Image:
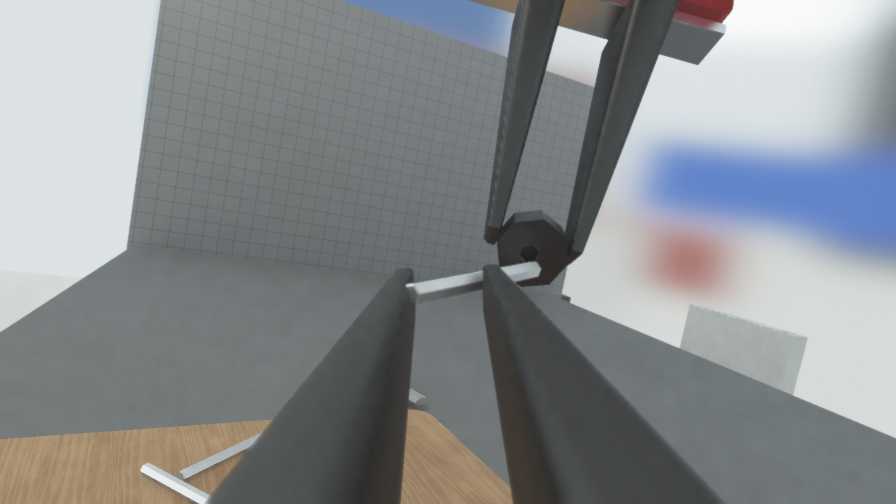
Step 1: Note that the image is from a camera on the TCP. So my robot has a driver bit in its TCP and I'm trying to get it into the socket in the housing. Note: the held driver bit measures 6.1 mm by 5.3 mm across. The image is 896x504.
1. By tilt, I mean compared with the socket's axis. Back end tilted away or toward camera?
toward

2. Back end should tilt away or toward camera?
away

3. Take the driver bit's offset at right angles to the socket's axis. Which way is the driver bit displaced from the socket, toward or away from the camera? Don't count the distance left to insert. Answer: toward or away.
away

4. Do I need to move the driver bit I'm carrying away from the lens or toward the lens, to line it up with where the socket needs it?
I need to move it toward the lens.

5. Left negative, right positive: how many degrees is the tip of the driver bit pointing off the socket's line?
30.2°

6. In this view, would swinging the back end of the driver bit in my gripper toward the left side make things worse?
Yes

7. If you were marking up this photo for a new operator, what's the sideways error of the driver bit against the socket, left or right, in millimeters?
Right, 0.8 mm

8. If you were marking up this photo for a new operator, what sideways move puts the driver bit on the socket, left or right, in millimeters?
Left, 0.8 mm

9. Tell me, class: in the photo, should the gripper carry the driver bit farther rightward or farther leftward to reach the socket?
It should carry it farther leftward.
